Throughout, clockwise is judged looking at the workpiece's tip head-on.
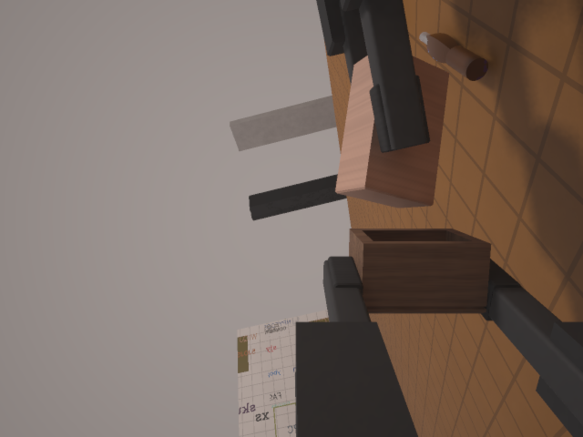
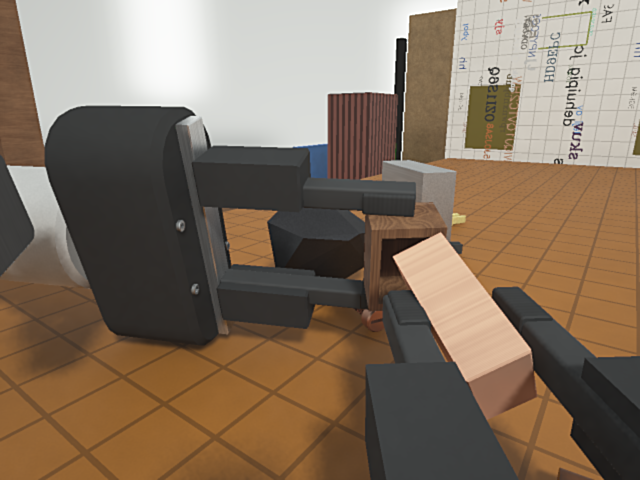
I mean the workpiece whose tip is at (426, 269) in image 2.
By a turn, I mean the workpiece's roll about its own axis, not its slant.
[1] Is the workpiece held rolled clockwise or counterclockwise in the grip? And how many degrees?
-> 23 degrees clockwise
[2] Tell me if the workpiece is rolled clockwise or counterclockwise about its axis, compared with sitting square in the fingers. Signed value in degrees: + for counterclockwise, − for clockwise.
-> -23
